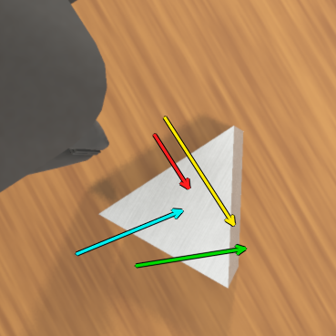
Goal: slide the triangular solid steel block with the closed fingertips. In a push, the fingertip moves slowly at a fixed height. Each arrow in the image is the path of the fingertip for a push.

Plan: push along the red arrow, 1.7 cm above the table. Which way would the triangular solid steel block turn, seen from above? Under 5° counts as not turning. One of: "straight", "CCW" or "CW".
straight
